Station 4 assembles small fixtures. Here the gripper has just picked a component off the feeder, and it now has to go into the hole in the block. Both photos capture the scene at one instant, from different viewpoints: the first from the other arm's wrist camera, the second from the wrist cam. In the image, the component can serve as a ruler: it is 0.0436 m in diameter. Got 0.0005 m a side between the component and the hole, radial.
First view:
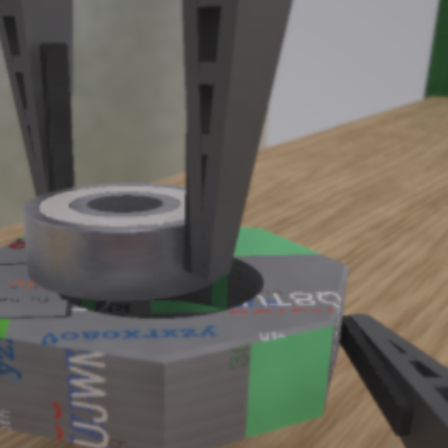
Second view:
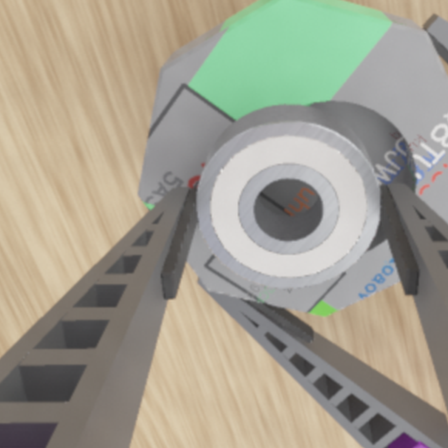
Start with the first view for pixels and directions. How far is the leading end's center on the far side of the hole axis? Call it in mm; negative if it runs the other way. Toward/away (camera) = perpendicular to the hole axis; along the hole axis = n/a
7.9

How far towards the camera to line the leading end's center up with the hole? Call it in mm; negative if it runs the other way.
7.9

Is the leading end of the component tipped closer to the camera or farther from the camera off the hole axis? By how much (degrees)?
0°
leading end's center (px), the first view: x=126, y=265
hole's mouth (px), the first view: x=158, y=277
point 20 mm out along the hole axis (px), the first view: x=157, y=183
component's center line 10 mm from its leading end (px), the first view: x=125, y=221
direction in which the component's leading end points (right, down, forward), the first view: [0.01, 0.91, 0.40]
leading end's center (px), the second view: x=288, y=186
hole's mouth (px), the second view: x=329, y=185
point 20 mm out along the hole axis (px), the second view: x=335, y=220
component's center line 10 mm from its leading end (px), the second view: x=288, y=203
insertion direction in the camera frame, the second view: [0.01, -0.42, 0.91]
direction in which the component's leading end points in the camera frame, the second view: [0.01, -0.42, 0.91]
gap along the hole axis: 0.2 mm
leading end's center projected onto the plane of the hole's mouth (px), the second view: x=288, y=186
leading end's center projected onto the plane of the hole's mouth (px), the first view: x=126, y=266
